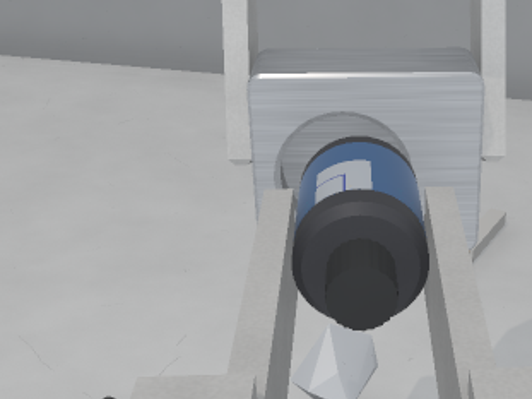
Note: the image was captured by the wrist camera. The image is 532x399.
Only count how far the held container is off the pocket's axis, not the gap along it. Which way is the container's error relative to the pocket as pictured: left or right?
Right

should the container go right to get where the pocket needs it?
no

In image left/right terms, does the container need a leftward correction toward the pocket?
Yes

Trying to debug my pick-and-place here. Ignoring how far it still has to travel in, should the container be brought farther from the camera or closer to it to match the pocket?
Farther

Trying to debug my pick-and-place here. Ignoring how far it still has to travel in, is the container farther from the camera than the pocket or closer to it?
Closer
